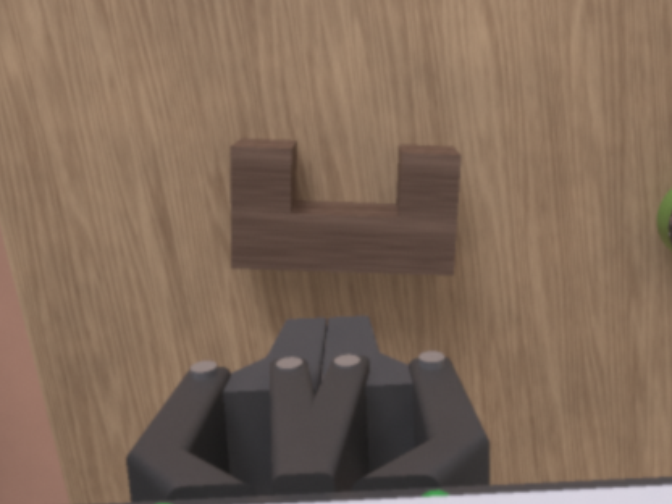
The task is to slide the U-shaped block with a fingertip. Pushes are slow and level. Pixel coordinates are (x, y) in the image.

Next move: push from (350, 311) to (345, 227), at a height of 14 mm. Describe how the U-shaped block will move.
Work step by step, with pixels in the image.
In the image, it goes mostly up.
The center of mass is at (345, 214).
The push's line passes through the center of mass.
Pushing up, through the center of mass, slides it with almost no turn.
Answer: It slides along with almost no turn.
